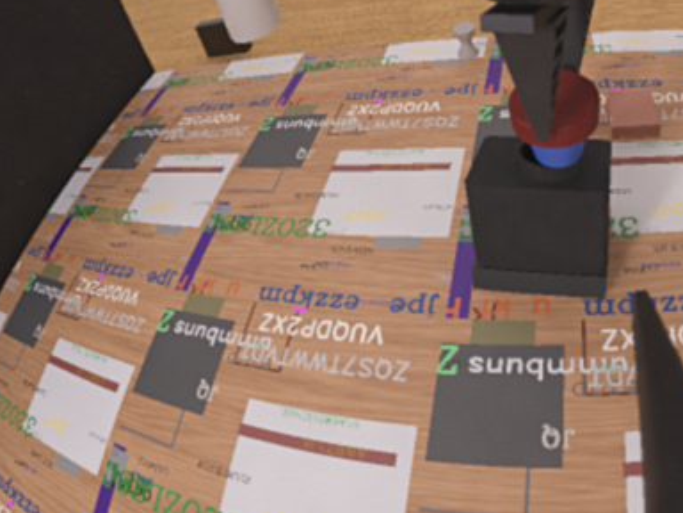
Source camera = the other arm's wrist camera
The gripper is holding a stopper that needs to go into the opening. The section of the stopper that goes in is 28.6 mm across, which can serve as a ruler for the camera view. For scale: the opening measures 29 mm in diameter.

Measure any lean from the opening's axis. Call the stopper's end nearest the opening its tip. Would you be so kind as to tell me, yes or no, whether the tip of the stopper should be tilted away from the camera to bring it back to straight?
No
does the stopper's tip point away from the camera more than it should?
yes
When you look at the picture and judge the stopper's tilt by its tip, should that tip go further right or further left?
The tip should go further left.
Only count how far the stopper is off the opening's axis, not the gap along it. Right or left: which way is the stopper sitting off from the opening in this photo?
right
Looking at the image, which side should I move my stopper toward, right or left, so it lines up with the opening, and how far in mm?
Left, 5 mm
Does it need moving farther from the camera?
Yes.
